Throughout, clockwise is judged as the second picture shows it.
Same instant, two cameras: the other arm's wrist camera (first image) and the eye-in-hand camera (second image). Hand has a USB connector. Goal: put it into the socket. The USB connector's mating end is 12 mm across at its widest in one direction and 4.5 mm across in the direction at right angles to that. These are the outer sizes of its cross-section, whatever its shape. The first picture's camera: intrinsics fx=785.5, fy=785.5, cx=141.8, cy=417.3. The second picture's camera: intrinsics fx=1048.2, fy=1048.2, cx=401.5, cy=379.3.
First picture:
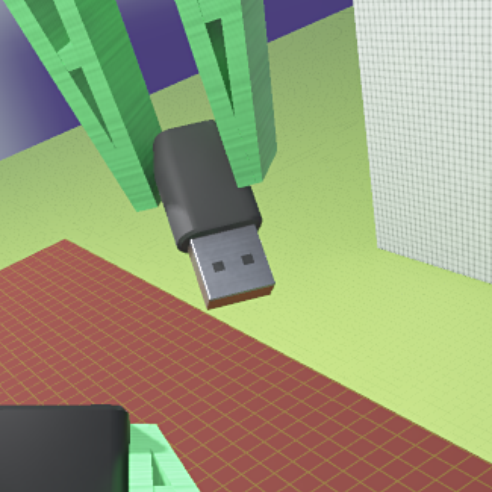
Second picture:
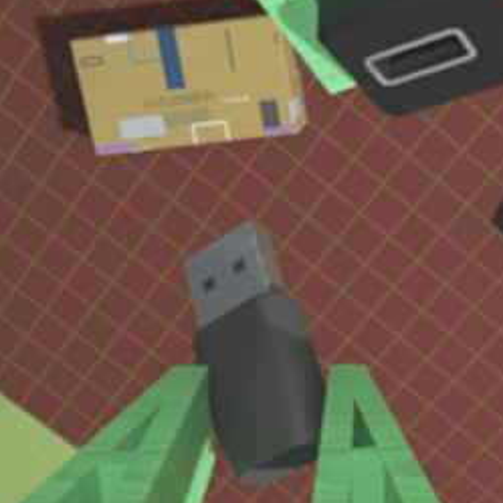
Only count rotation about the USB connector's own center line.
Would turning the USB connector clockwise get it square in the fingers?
yes
